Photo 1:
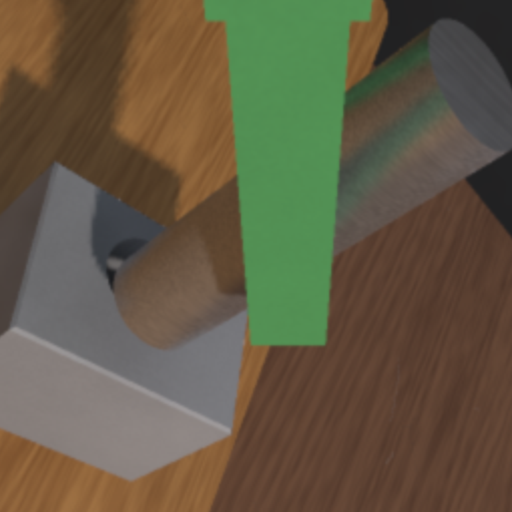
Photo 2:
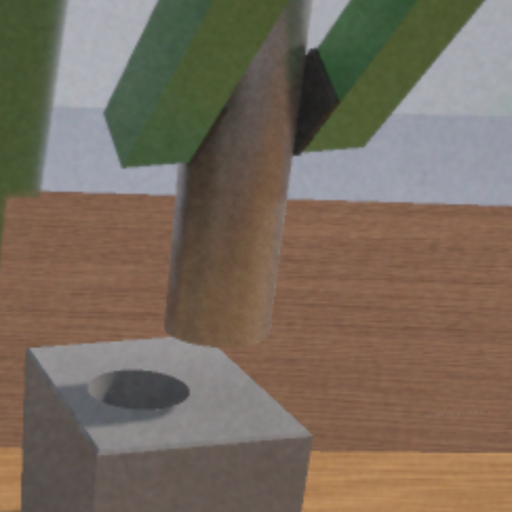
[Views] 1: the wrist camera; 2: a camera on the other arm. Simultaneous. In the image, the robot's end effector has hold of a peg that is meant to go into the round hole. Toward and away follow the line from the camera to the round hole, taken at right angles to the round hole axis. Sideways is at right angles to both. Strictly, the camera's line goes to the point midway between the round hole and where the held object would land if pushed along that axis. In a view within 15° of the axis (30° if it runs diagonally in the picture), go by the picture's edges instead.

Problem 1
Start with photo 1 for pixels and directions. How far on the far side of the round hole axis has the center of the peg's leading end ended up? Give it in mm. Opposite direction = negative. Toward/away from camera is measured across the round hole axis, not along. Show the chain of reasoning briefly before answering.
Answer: Photo 1: tip at (157, 302), round hole at (148, 282)
Photo 2: tip at (216, 329), round hole at (138, 389)
Let g be the gap along the axis, d the offset away from photo 1's camera, and s the offset downward in photo 1
s ≈ 4.2 mm
In photo 1 it looks -0.7 mm out along the axis: 0.69 g + 0.73 d - 0.01 s = -0.7
In photo 2 it looks 13.7 mm across the axis (right is positive): -0.97 d + 0.24 s = 13.7
Solving: g = 12.9 mm, d = -13.1 mm
Final answer: -13.1
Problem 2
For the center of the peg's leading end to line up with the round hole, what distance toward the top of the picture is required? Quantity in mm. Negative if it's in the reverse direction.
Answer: 4.2
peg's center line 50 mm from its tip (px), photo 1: (343, 175)
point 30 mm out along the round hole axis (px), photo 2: (150, 238)
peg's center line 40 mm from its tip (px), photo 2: (239, 110)
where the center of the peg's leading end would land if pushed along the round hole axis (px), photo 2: (209, 391)
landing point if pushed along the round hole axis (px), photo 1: (121, 326)
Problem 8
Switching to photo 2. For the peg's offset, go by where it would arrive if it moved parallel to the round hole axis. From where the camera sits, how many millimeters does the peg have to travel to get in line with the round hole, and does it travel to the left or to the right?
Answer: 13.6 mm, to the left
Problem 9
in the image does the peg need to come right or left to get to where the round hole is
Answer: left
